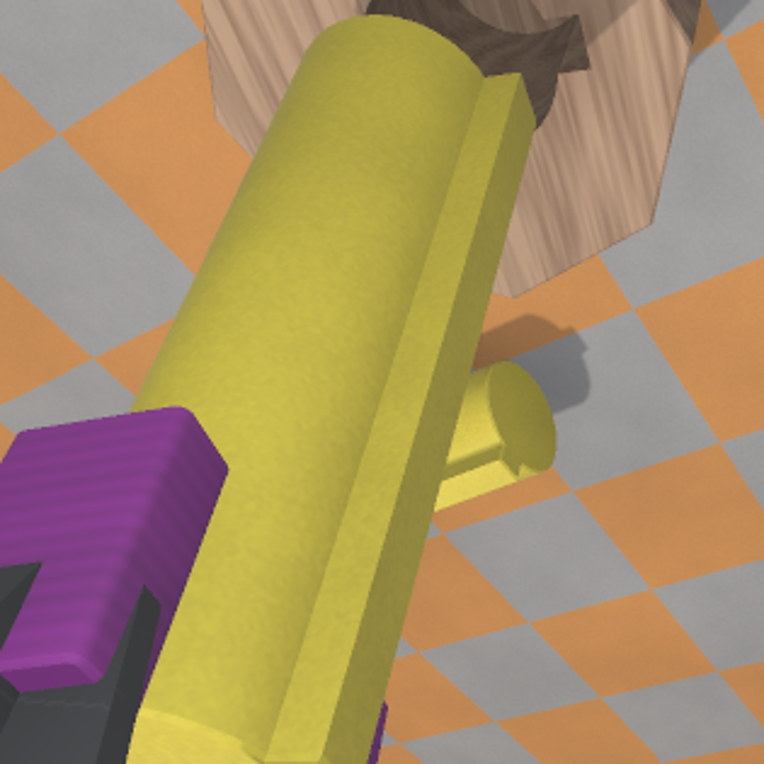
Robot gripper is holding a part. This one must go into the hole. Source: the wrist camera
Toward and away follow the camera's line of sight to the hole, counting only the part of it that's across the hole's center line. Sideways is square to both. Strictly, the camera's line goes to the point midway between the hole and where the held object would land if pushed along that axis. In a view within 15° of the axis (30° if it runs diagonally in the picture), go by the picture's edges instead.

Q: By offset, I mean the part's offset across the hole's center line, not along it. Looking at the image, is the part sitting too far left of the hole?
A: Yes

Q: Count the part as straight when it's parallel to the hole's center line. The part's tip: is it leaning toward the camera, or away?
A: toward

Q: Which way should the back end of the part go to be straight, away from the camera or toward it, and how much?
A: Toward the camera, 5 degrees.

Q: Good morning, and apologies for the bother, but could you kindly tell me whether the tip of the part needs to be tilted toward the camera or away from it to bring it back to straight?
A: Away

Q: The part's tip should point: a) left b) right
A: b

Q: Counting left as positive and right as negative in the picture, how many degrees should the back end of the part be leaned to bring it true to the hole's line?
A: 4°

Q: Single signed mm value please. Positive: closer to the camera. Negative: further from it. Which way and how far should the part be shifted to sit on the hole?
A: 4

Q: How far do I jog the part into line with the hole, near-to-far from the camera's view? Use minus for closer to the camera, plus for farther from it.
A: -4 mm
